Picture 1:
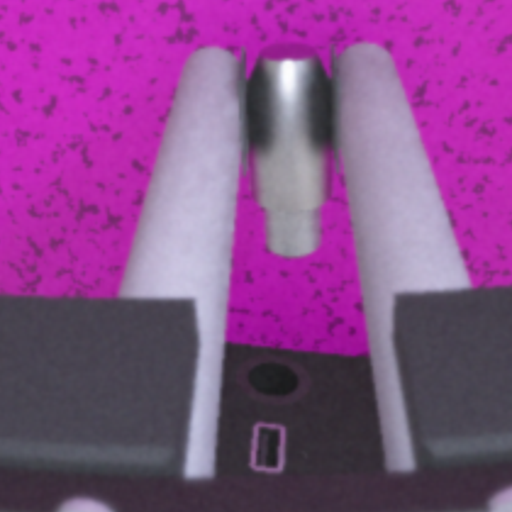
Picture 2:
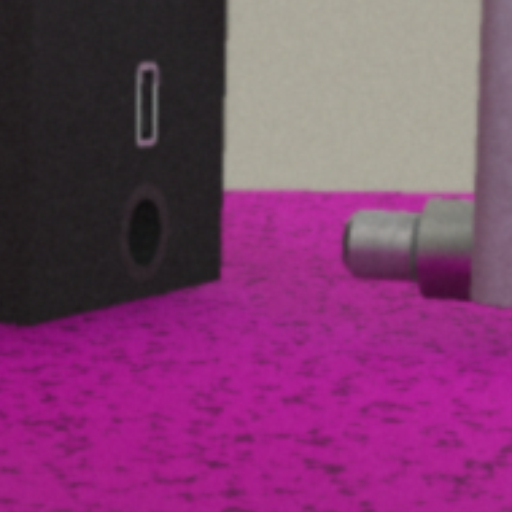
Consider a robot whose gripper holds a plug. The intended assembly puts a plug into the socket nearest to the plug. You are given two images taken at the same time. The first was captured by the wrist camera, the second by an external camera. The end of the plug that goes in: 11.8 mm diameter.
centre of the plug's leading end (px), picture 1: [293, 247]
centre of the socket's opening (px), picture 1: [273, 379]
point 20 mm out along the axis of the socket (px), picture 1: [283, 315]
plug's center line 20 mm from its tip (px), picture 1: [291, 165]
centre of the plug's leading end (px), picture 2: [348, 243]
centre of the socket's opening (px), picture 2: [144, 232]
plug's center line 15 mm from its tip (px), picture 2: [434, 248]
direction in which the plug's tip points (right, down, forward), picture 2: [-0.94, -0.08, 0.33]
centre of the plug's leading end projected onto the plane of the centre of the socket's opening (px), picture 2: [144, 227]
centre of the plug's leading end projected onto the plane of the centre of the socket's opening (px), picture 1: [273, 381]
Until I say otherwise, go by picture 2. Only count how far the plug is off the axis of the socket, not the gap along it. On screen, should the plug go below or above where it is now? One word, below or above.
below
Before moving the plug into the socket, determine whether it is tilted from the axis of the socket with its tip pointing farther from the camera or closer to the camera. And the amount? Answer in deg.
8 degrees closer
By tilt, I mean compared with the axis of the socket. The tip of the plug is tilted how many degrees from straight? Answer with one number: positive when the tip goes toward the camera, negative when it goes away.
+8°
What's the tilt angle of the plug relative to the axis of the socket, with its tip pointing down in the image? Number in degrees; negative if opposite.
+1
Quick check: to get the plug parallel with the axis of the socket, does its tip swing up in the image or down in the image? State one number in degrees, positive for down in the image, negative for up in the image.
-1
